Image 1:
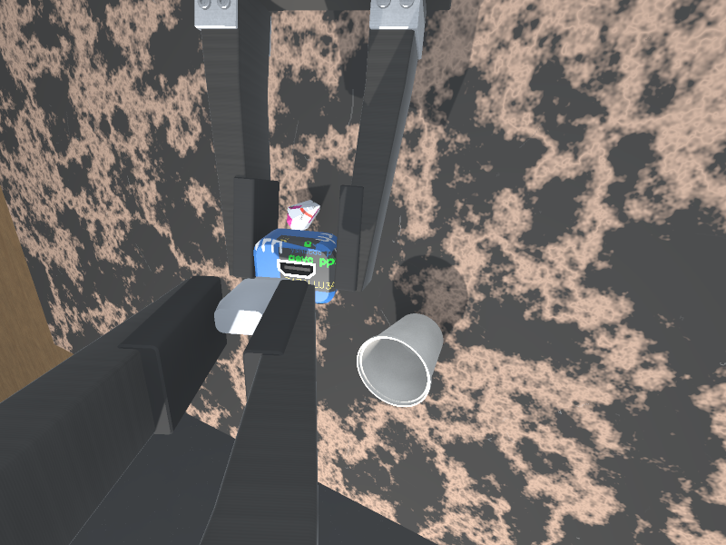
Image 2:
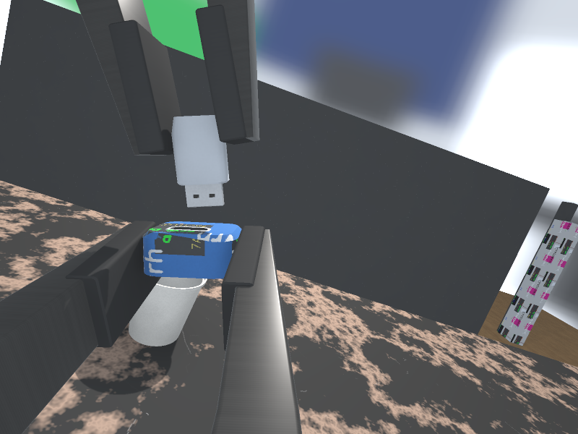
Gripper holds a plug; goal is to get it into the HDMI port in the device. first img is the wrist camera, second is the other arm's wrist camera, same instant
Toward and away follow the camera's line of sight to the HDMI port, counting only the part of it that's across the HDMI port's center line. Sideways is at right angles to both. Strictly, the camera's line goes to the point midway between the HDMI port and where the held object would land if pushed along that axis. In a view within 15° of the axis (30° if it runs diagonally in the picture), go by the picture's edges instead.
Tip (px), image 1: [274, 282]
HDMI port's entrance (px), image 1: [296, 269]
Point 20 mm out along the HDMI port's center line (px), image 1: [276, 290]
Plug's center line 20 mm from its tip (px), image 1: [255, 303]
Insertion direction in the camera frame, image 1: [0.20, -0.40, 0.90]
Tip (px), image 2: [206, 205]
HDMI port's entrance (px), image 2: [189, 228]
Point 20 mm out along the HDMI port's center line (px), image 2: [189, 177]
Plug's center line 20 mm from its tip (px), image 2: [201, 154]
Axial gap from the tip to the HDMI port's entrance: 9 mm
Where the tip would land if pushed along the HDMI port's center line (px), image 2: [206, 228]
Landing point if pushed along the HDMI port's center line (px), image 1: [283, 273]
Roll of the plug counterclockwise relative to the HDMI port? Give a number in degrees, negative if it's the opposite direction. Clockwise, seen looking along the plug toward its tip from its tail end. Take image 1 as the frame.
+1
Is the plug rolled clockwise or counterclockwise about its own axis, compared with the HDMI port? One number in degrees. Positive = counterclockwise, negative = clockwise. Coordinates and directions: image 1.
+1
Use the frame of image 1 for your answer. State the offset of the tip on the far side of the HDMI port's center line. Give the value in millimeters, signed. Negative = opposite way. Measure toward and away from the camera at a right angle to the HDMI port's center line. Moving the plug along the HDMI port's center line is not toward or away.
+6
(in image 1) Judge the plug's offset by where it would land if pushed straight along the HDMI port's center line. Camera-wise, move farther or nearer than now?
Nearer
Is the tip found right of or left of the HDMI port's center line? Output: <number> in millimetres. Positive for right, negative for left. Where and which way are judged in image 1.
-3
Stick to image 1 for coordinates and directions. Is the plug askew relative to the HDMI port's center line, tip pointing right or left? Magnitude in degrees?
2 degrees left
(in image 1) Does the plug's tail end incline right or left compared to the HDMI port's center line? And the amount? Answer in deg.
2 degrees right
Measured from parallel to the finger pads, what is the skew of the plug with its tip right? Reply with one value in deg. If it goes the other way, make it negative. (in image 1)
+6
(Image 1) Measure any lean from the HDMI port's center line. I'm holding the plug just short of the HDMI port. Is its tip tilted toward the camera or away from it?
Away from the camera.
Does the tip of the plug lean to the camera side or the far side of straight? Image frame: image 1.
It leans to the far side, by 6°.
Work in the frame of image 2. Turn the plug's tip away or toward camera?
toward
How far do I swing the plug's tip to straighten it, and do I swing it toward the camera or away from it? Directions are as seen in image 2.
2°, toward the camera
